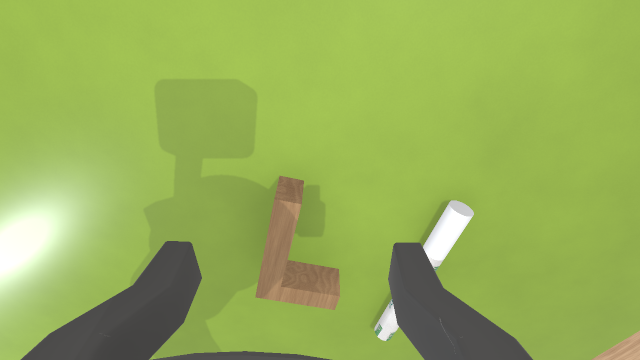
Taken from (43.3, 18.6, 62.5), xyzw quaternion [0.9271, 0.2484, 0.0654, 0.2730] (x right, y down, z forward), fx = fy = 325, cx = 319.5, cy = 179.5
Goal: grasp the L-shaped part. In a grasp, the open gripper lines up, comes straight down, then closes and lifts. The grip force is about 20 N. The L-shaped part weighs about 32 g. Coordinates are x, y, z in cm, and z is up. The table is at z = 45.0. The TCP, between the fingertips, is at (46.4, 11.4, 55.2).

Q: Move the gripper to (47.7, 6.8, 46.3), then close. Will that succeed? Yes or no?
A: Yes
